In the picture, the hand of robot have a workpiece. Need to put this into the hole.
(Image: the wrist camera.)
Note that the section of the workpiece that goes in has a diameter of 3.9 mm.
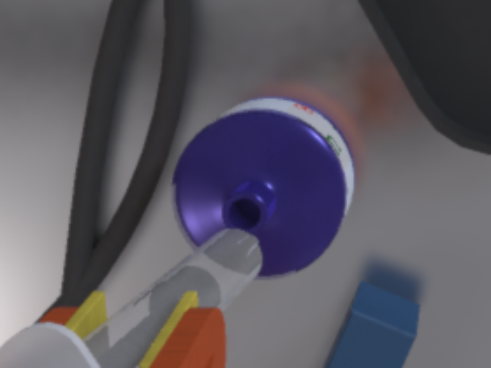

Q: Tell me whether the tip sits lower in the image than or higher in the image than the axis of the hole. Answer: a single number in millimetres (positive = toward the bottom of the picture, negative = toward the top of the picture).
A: 3
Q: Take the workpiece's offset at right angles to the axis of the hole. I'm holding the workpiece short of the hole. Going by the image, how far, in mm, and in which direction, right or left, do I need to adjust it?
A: 4 mm, left
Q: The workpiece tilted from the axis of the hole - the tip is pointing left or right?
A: right
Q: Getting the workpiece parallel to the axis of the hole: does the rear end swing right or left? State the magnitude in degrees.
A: 5 degrees right
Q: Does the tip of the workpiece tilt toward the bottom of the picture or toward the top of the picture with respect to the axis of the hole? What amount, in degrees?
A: 2 degrees down
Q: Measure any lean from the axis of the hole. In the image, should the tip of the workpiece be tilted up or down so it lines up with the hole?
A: up
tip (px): [250, 241]
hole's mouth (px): [244, 214]
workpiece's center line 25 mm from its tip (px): [208, 279]
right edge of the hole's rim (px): [260, 214]
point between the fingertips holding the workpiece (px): [149, 335]
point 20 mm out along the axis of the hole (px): [221, 243]
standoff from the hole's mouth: 11 mm
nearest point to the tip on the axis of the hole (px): [232, 229]
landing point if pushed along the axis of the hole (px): [261, 225]
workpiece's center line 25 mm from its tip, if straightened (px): [220, 285]
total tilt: 5 degrees
